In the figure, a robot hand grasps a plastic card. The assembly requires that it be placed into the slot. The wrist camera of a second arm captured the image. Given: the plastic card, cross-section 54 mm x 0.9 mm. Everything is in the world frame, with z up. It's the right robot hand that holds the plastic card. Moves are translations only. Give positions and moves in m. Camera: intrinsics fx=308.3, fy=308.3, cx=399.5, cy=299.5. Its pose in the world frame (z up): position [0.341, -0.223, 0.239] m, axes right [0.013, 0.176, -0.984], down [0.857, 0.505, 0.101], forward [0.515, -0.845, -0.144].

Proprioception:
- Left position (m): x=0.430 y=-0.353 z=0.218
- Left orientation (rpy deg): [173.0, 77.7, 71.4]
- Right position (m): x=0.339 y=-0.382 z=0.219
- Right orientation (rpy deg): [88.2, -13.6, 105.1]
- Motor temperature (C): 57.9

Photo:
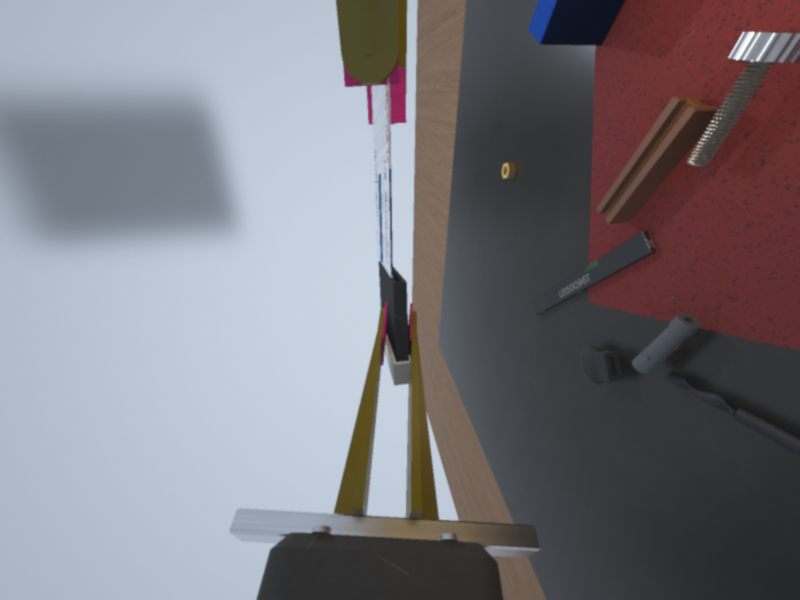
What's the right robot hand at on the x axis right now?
0.339

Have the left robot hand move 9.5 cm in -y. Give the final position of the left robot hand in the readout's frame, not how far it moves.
x=0.430 y=-0.448 z=0.218
